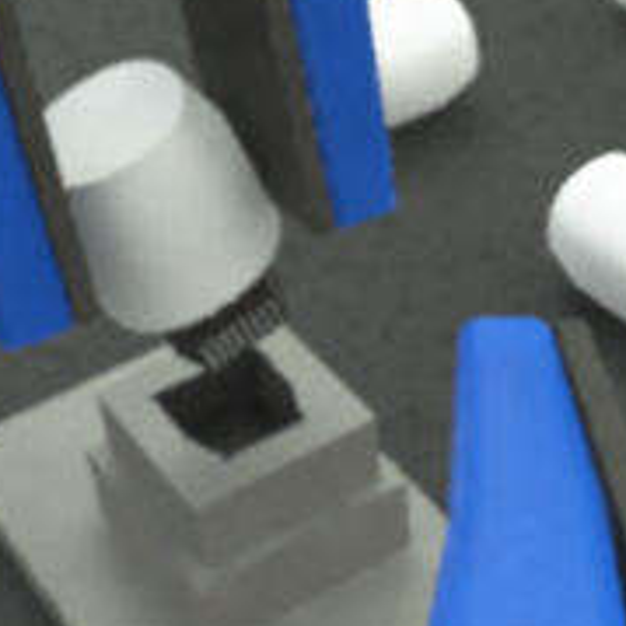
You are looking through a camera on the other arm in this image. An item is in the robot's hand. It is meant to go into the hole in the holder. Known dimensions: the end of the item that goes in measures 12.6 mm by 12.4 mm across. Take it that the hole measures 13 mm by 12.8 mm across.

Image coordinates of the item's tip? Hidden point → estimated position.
(226, 313)

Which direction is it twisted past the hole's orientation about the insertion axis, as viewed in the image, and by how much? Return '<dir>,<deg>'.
clockwise,6

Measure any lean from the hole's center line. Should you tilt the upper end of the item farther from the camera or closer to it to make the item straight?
farther

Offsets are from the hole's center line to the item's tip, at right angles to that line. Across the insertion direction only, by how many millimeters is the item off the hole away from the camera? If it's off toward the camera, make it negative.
-1 mm

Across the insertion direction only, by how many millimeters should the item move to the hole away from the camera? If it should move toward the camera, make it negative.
+1 mm

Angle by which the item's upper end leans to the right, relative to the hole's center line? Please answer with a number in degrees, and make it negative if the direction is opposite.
-18

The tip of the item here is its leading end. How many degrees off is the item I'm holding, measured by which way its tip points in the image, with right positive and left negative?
18°

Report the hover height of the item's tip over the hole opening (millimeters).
14 mm

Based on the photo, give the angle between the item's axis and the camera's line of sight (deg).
48°

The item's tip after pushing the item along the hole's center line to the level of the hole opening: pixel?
(241, 412)

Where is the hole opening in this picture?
(233, 404)

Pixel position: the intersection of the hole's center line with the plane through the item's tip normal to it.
(218, 305)

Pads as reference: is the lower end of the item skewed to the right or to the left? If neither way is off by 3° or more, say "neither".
right
